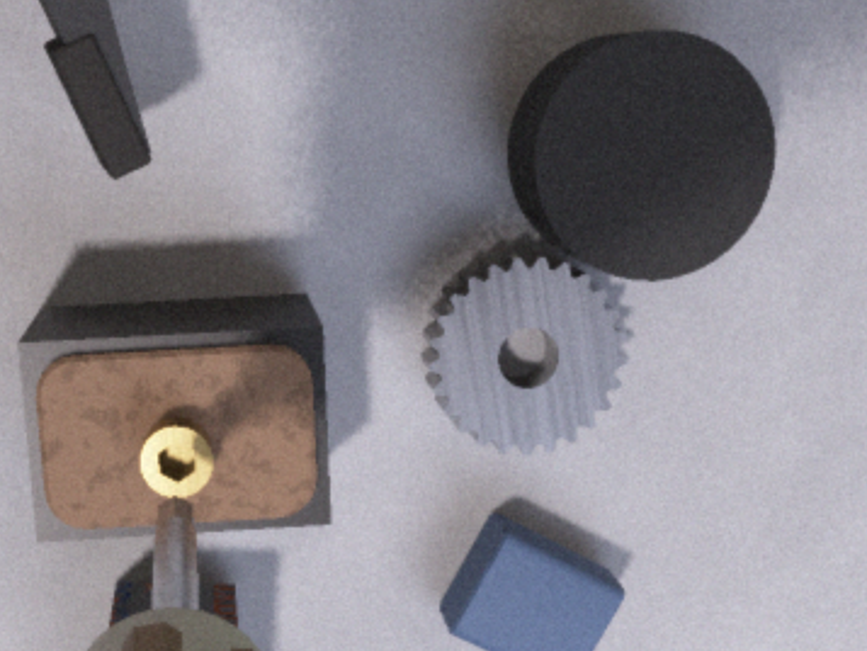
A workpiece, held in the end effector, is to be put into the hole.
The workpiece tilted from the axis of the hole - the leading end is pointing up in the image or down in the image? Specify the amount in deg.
Up, 4.1°
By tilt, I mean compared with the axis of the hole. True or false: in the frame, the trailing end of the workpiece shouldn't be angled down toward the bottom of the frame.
True
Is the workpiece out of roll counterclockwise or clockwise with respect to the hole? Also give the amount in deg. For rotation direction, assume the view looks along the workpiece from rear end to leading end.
0.0°
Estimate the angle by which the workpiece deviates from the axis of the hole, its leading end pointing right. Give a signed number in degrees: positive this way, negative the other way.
-0.4
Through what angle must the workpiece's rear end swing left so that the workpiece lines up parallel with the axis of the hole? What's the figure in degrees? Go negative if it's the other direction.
0.4
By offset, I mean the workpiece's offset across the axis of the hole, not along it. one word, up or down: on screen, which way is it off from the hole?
down
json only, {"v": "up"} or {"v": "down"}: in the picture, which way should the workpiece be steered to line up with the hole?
{"v": "up"}
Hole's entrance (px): (176, 462)
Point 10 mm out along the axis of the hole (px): (175, 476)
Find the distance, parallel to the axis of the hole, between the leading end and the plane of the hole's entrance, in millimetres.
Can't tell exactly when looking along the axis: probably 5 to 33 mm. A side view would settle it.
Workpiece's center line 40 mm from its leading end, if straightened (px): (171, 594)
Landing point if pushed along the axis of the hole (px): (177, 478)
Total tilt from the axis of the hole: 4.1°
